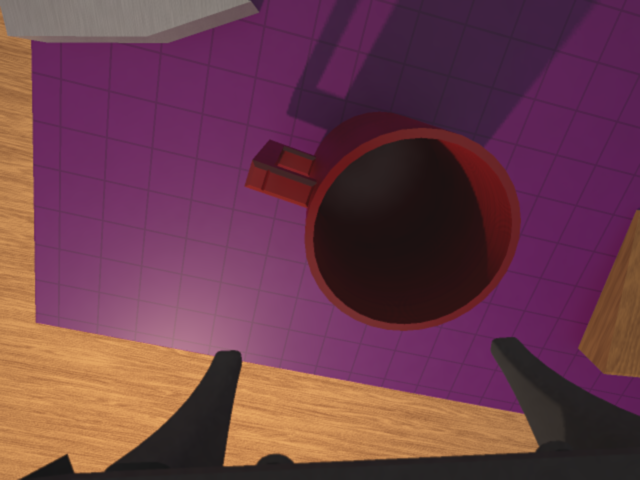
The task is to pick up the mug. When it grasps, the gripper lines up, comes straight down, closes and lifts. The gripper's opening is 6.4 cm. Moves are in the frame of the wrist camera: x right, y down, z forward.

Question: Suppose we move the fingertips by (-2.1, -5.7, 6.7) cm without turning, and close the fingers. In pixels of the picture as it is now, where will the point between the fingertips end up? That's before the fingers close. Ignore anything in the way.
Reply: (298, 173)

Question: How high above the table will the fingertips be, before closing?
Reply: 8.3 cm

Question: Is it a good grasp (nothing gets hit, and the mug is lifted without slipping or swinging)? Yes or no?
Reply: Yes

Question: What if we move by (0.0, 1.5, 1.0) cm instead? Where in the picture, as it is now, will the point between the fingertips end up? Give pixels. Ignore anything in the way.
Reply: (362, 395)

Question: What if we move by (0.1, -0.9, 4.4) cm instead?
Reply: (354, 293)

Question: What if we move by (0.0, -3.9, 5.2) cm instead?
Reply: (350, 214)

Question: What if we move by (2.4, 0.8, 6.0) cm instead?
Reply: (407, 330)
